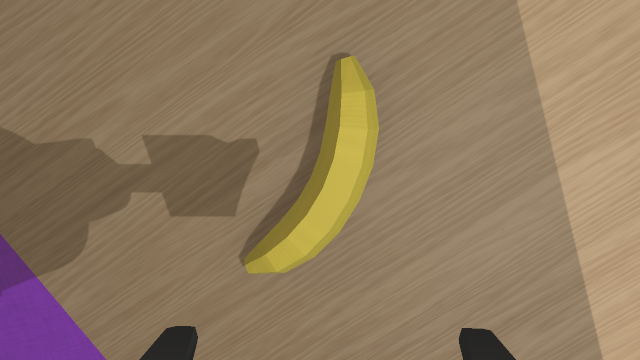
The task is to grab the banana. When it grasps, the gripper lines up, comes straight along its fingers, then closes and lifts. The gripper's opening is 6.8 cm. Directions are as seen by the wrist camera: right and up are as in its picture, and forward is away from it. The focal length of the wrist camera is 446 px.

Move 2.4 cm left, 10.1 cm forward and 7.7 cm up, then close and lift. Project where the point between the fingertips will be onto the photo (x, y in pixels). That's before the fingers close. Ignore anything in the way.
(274, 102)

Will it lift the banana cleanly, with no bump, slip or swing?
No.
